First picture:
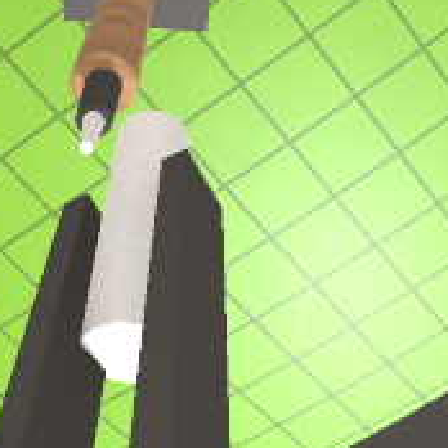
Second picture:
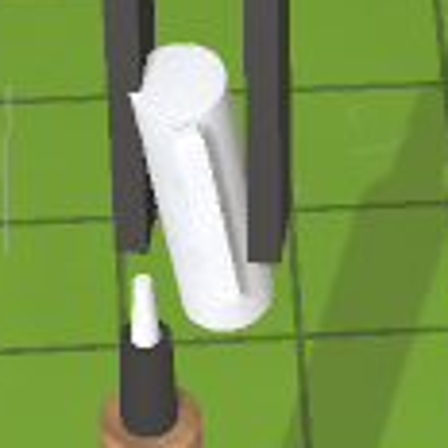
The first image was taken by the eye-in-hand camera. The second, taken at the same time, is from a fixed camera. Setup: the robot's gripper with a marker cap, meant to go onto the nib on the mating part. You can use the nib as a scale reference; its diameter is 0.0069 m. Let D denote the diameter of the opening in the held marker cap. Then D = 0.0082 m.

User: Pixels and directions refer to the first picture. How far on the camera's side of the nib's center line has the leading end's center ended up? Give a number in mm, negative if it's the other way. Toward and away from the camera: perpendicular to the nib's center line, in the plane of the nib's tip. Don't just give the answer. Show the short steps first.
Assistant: The first picture: leading end at (153, 138), nib at (86, 148)
The second picture: leading end at (227, 294), nib at (142, 281)
Let g be the gap along the axis, d the offset away from the first picture's camera, and s the offset to the right in the first picture
s ≈ 9.5 mm
In the first picture it looks -4.0 mm out along the axis: 0.48 g + 0.88 d - 0.07 s = -4.0
In the second picture it looks -2.1 mm out along the axis: 0.67 g - 0.47 d - 0.57 s = -2.1
Solving: g = 1.7 mm, d = -4.7 mm
Final answer: 4.7

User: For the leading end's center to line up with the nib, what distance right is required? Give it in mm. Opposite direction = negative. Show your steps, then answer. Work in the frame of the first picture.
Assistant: Leading end at (153, 138), nib at (86, 148)
Gap along the axis ≈ 1.6 mm
Pushed straight on, it lands at (153, 133)
Its miss has a component of 63.4 px right
Scale that way ≈ 6.67 px/mm
Offset = 63.4 / 6.67 = 9.5 mm
Final answer: -9.5

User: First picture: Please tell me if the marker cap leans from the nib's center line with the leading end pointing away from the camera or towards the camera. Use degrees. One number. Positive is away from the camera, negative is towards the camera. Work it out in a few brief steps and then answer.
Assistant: Leading end at (153, 138)
30 mm back along its center line: (135, 286)
If it were straight, that would be at (140, 255)
The difference has a component of 33.3 px away from the camera
At about 6.81 px/mm, that's 33.3 / 6.81 = 4.9 mm
Its rear end leans asin(4.9 / 30) = 9° that way, so its leading end points towards the camera
Final answer: -9

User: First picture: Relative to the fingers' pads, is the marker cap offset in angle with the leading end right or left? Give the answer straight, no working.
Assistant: Right
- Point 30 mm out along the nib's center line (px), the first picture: (55, 262)
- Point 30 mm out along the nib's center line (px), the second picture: (133, 100)
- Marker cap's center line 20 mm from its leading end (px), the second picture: (203, 193)
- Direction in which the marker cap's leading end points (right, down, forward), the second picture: [0.01, 0.60, 0.80]
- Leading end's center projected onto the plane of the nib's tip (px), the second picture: (228, 303)
